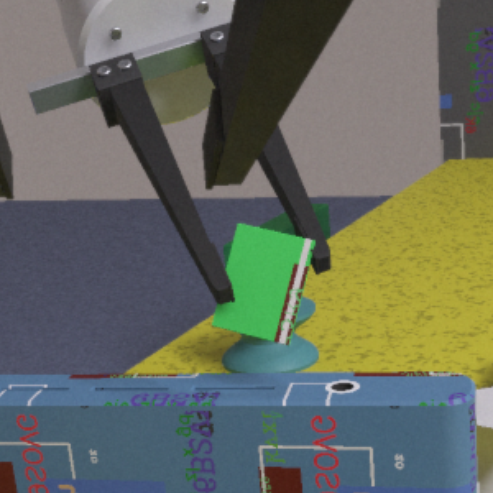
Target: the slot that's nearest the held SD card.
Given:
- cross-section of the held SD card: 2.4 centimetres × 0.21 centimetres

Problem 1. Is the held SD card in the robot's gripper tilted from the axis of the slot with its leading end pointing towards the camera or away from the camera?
Towards

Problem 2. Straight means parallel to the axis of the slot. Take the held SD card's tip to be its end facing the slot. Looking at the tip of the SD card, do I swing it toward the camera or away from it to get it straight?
Away

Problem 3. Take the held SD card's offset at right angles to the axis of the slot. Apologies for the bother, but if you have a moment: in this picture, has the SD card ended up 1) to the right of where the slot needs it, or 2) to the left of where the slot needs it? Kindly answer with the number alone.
1

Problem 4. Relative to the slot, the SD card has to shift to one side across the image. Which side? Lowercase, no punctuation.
left

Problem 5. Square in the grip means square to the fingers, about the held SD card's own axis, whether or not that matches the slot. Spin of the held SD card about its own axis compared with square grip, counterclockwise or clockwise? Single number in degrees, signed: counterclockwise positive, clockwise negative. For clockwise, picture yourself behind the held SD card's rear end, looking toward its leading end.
-17

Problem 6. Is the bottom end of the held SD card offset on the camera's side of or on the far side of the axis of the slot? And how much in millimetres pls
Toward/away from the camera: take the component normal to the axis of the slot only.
Camera's side, 0.1 mm

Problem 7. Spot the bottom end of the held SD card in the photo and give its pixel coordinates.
(250, 335)

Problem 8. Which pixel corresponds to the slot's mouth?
(232, 387)

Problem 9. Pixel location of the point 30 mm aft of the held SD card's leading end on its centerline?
(275, 238)

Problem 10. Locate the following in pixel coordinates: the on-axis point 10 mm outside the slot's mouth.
(229, 356)

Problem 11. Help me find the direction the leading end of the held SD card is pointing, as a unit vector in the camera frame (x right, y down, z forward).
[-0.25, 0.97, 0.01]

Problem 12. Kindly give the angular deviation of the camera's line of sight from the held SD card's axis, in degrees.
90 deg

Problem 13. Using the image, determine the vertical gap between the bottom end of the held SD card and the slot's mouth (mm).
16.0 mm

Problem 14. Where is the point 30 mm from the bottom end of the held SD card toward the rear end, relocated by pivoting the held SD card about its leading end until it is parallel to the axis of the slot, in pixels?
(241, 238)

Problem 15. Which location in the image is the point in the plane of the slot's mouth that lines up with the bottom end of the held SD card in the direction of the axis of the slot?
(254, 385)
